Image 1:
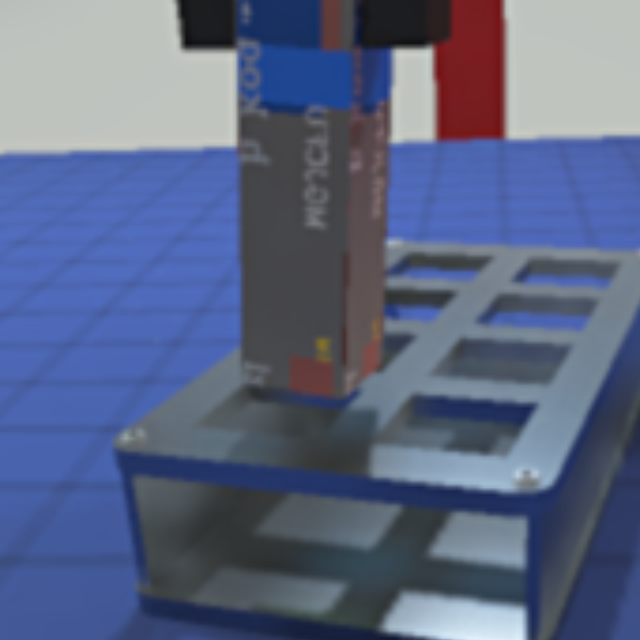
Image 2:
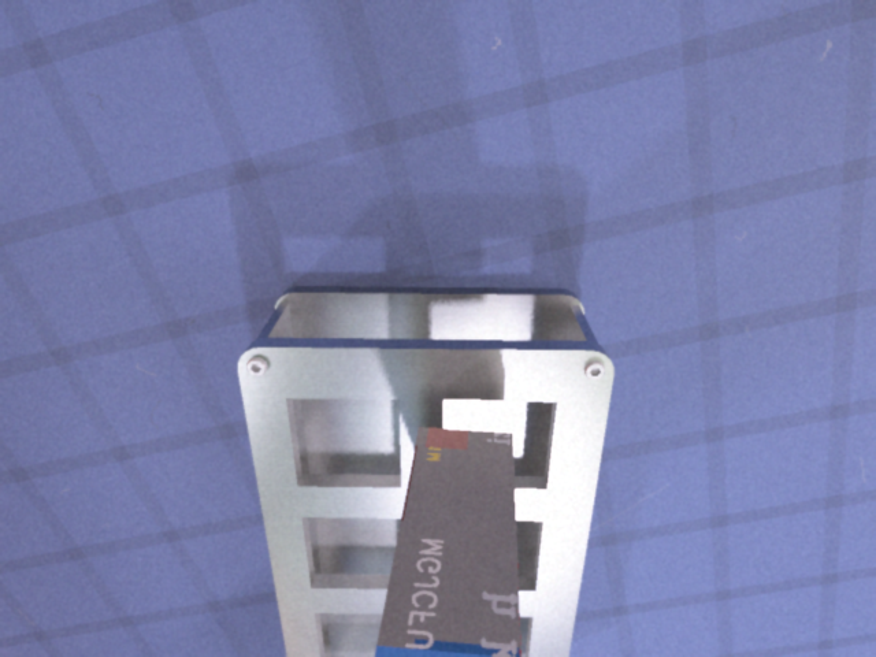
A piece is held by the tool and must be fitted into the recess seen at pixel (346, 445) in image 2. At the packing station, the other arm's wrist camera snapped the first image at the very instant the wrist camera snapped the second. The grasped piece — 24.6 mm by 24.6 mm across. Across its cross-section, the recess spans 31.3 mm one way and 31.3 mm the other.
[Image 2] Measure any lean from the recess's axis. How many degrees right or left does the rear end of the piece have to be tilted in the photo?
4° right.
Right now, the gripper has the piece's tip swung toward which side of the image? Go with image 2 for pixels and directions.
Right
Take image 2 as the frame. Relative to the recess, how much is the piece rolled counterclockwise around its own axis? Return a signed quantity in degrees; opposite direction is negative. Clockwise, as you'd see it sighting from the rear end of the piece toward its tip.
0
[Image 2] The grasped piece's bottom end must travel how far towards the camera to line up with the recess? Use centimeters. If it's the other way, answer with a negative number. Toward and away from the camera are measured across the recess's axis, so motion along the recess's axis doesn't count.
-0.47
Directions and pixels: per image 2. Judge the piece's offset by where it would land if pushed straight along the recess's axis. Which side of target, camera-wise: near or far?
Near.
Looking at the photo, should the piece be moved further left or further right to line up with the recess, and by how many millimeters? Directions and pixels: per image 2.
Further left, 33.4 mm
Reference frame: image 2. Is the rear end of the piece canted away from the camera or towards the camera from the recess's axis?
away
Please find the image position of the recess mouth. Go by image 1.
[456, 423]
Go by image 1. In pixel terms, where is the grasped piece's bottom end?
[314, 375]
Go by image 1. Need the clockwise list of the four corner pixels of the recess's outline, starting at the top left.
[412, 393], [538, 403], [507, 457], [368, 443]
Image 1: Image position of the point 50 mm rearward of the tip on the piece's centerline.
[316, 152]
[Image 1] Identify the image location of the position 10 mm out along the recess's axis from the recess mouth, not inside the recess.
[455, 381]
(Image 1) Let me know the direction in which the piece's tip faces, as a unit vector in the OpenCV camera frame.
[-0.05, 0.90, 0.43]
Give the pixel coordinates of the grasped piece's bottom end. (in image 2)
[464, 464]
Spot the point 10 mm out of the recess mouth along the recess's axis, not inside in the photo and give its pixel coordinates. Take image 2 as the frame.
[340, 467]
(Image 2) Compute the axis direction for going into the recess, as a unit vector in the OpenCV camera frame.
[0.01, -0.44, 0.90]
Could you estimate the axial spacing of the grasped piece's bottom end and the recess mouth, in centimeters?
0.93 cm
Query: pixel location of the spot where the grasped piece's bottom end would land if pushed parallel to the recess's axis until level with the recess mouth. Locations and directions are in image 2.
[463, 443]
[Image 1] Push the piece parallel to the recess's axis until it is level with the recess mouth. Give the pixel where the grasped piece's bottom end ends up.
[317, 412]
